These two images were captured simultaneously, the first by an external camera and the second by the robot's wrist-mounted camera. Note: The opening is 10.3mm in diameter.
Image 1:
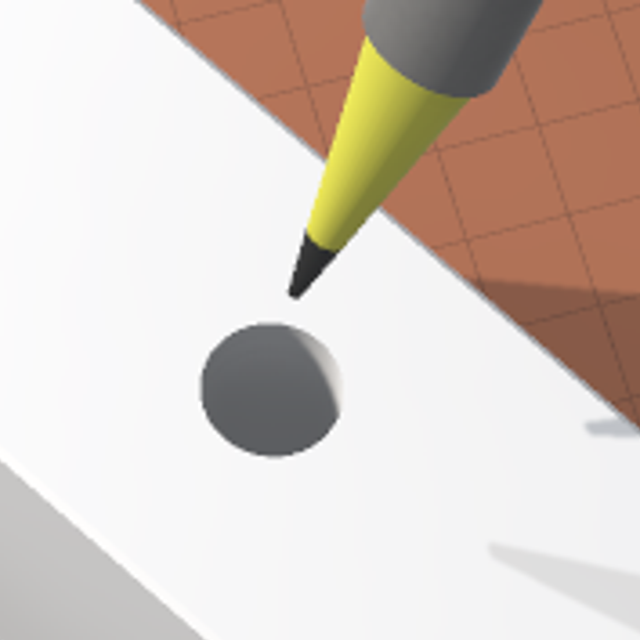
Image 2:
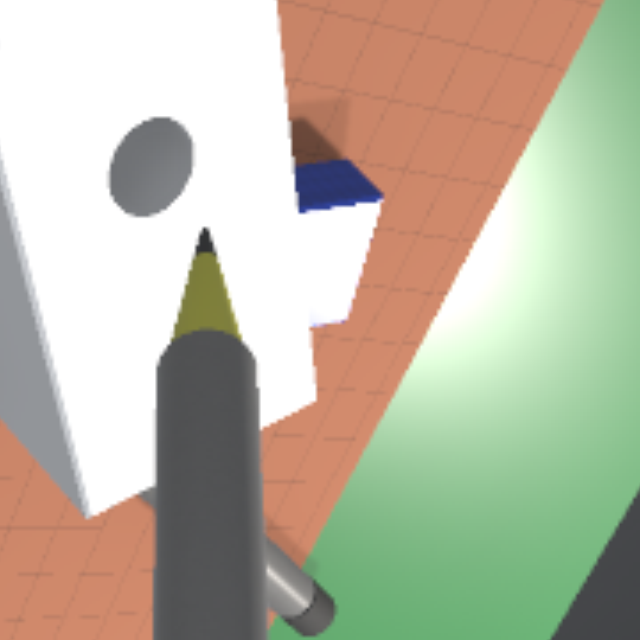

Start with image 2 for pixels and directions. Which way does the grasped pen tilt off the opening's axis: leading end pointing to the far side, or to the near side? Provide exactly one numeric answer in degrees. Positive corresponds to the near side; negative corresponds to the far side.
-18.7
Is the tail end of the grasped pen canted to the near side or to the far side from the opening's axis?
near side
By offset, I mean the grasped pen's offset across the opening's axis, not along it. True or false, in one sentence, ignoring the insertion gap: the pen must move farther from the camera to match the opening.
True, it must move farther from the camera.
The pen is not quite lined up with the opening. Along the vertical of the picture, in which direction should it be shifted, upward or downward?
Upward
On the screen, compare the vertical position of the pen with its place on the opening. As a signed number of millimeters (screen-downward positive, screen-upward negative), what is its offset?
+1 mm
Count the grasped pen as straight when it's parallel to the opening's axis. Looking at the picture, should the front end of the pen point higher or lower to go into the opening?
lower
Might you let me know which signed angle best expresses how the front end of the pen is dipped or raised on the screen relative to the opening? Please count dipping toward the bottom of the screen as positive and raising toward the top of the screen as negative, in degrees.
-23.7°
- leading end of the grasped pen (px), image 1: (294, 294)
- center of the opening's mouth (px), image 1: (272, 389)
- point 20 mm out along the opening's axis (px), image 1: (279, 264)
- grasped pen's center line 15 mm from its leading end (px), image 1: (382, 132)
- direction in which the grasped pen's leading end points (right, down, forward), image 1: [-0.44, 0.53, 0.72]
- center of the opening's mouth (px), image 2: (151, 168)
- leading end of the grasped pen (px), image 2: (204, 232)
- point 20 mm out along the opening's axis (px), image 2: (250, 256)
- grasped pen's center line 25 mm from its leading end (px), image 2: (207, 389)
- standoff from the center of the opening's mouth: 14 mm
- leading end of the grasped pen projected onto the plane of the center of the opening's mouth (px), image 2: (139, 172)
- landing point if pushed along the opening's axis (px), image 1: (288, 377)
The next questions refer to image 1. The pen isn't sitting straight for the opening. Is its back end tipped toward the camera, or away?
Away
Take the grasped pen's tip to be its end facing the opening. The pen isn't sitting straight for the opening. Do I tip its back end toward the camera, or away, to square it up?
Toward
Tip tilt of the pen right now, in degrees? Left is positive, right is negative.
+19.4°
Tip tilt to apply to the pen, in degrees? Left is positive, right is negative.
-19.4°
